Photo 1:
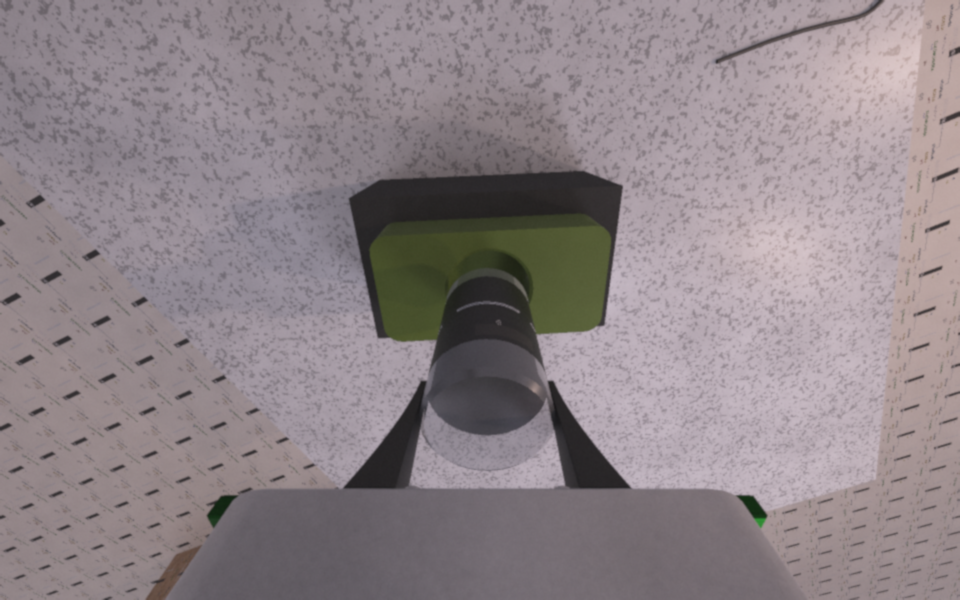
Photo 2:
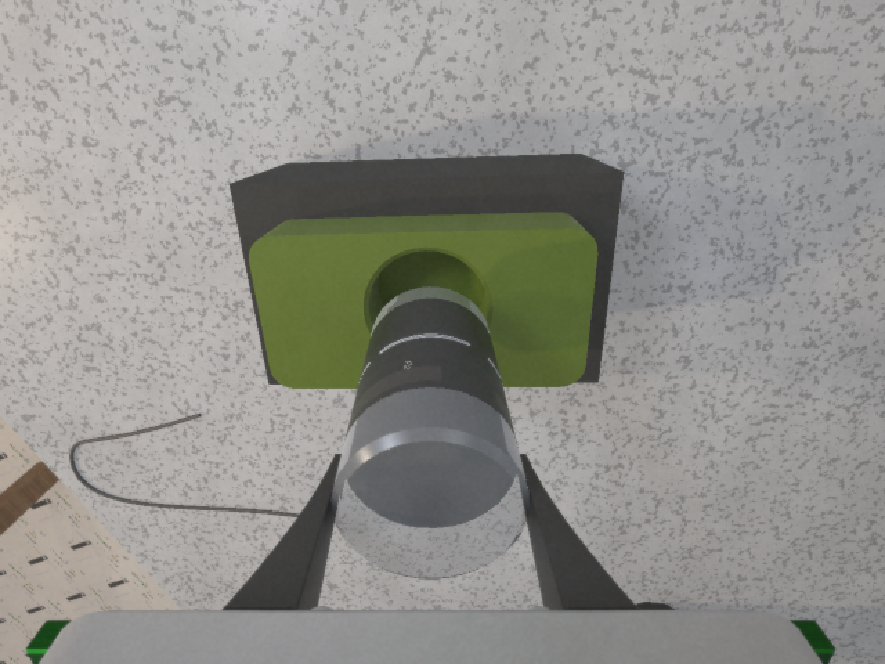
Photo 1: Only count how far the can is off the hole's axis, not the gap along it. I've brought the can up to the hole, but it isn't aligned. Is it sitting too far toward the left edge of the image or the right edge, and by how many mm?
The left edge, 2.2 mm

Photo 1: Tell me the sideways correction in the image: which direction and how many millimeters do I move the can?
Right, 2.2 mm

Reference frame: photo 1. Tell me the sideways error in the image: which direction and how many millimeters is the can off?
Left, 2.2 mm

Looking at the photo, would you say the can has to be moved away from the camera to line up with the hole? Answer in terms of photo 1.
Yes

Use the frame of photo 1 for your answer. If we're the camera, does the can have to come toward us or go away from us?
away from us

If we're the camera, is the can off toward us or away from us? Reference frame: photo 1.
toward us

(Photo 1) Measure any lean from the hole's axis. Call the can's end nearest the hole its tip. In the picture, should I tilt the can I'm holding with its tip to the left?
Yes
